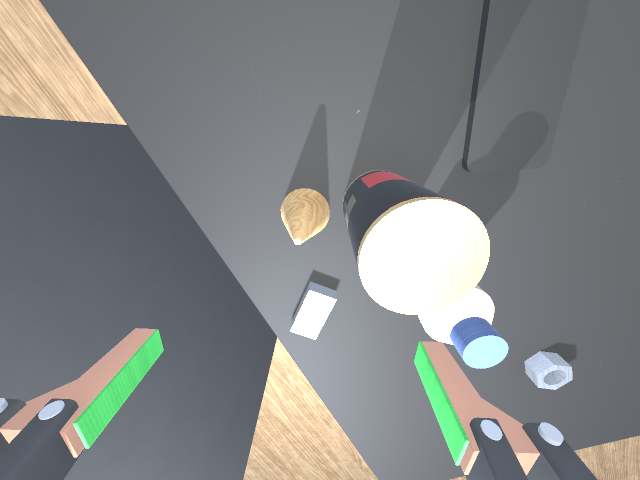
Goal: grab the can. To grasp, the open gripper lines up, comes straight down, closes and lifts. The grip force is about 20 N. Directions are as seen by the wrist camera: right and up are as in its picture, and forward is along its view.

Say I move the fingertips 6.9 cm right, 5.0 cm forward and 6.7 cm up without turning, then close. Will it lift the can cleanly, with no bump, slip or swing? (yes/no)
no

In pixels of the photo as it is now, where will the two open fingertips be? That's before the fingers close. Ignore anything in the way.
(333, 190) and (501, 198)

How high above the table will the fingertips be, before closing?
9.1 cm
